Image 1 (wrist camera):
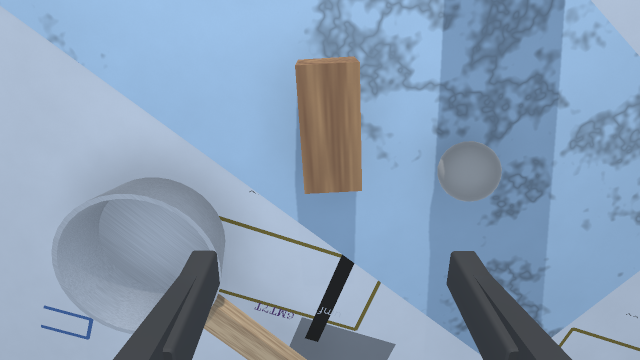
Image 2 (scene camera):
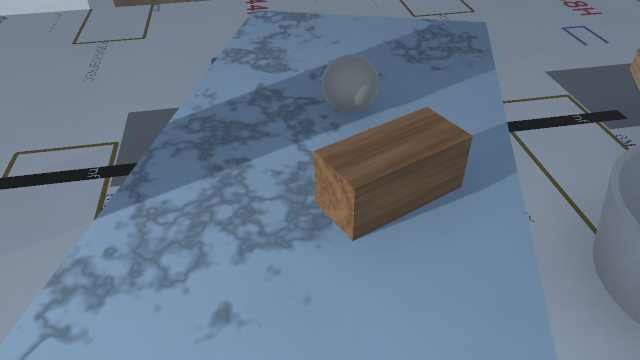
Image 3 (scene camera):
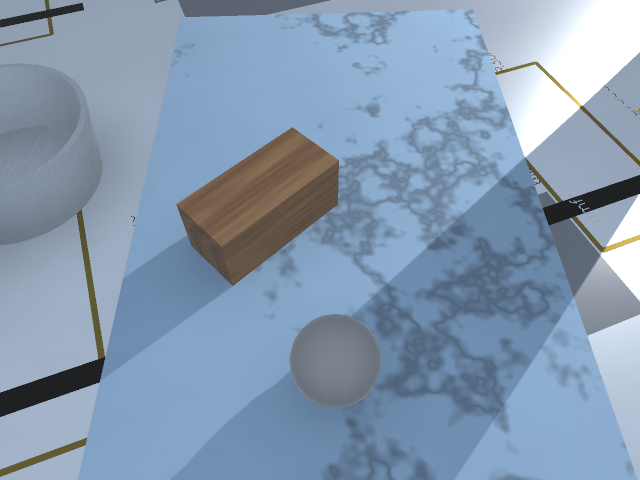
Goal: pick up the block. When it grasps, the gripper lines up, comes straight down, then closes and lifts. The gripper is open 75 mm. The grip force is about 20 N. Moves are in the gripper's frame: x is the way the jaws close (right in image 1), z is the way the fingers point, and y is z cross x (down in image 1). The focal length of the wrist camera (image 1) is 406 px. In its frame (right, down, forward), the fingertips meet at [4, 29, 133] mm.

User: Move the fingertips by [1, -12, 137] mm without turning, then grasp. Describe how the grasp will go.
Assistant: It's held firmly, and lifts cleanly.

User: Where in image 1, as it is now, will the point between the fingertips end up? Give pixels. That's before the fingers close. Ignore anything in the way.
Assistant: [328, 127]

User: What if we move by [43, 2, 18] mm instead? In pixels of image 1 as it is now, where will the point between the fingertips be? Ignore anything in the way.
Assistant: [447, 245]

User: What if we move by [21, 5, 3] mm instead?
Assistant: [393, 275]
